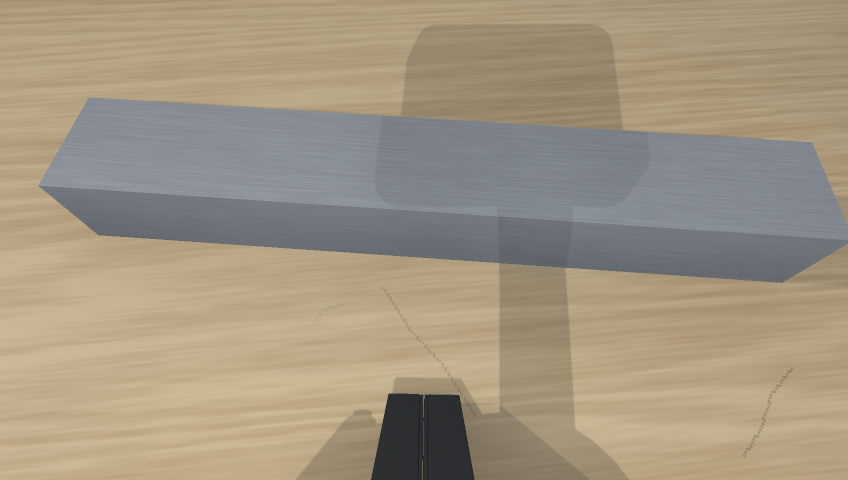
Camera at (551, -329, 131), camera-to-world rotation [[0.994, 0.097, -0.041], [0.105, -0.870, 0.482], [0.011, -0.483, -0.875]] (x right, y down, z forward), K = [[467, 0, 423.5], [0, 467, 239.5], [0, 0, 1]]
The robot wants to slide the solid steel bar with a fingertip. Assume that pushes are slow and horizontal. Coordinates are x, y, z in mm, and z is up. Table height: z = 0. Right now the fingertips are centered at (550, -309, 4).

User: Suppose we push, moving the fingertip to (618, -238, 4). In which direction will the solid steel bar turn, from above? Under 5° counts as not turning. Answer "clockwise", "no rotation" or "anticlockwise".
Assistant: anticlockwise

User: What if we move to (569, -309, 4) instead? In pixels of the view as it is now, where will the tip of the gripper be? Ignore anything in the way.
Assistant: (495, 416)
